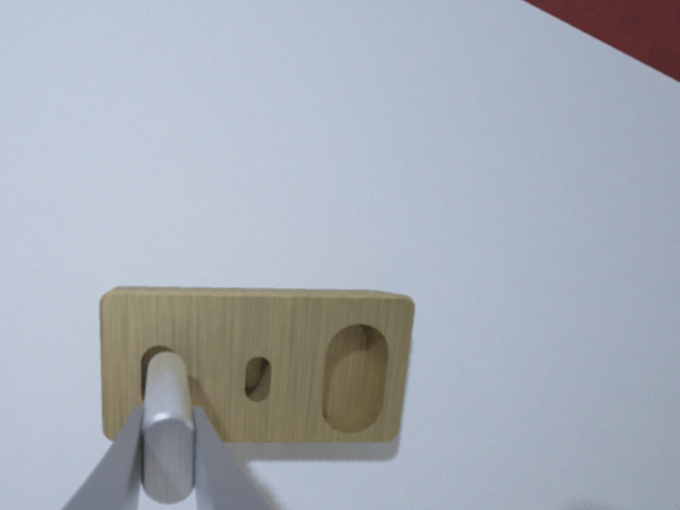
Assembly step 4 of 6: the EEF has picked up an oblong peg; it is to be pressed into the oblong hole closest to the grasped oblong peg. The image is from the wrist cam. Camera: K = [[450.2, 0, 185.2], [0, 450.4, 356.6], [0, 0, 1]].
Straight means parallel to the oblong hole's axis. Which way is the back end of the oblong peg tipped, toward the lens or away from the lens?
Away from the lens
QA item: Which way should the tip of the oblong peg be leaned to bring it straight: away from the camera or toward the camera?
The tip should be leaned 3.7° away from the camera.
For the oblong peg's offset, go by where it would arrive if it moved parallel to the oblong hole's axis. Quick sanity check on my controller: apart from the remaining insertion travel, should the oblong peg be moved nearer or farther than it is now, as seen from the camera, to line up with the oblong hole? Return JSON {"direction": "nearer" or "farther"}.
{"direction": "farther"}
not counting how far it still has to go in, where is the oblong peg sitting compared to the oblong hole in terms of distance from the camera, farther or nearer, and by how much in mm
nearer, 2.1 mm
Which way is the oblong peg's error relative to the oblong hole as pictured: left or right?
Right
